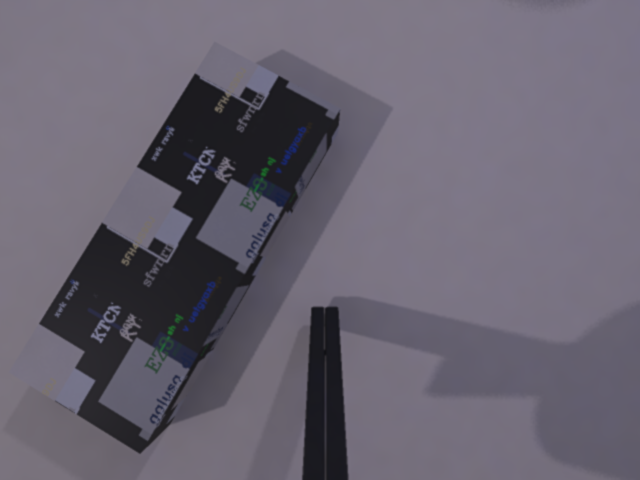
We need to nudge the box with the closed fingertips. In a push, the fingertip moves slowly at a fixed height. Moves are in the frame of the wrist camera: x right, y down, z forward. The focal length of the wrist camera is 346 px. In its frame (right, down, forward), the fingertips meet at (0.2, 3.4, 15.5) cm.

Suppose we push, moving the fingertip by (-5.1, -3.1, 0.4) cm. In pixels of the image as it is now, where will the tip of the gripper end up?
(213, 246)

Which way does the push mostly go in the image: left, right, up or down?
left

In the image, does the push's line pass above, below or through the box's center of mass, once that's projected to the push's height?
Through it

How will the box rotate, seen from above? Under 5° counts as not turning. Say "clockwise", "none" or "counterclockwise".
none
